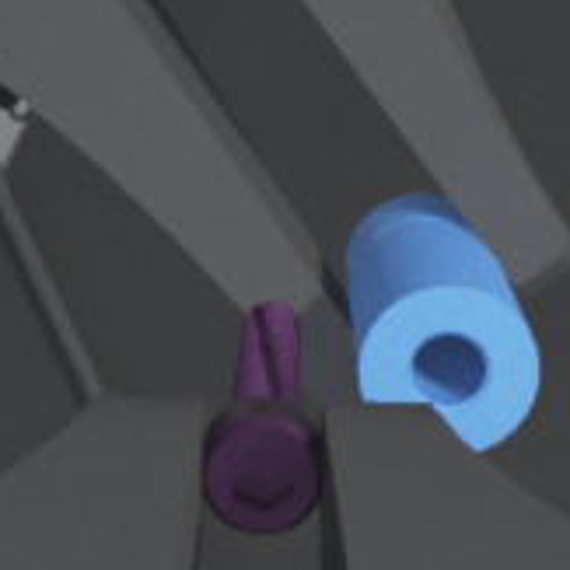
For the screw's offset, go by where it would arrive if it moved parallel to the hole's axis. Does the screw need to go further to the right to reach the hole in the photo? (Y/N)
Y
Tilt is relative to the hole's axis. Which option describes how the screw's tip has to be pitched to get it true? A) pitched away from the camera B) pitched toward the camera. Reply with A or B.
B
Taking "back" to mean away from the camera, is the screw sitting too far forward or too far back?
too far forward
